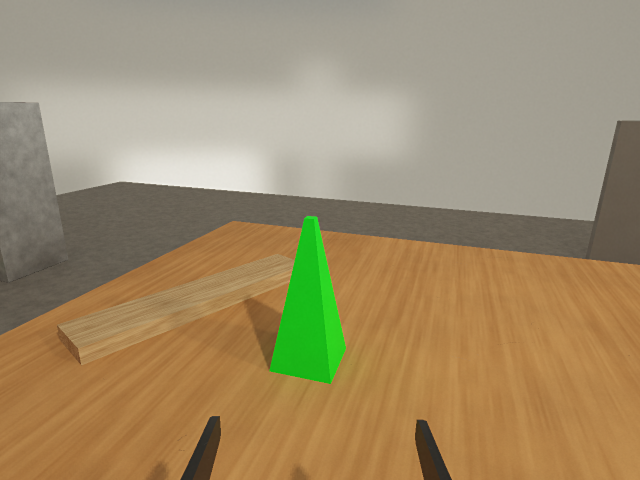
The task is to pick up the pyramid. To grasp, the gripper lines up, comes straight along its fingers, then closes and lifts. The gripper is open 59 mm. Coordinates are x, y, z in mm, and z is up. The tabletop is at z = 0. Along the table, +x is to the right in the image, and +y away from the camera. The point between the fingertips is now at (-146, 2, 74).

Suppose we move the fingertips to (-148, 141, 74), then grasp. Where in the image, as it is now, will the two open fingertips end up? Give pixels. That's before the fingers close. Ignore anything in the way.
(267, 260) and (361, 262)

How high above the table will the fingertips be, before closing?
74 mm

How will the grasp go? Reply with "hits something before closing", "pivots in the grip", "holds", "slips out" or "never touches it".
holds

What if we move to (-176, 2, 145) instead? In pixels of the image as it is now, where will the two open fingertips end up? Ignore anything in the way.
(81, 189) and (320, 193)

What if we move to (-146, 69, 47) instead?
(256, 367) and (379, 369)

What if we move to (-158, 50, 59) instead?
(219, 370) and (358, 372)

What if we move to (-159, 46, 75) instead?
(211, 341) and (357, 343)
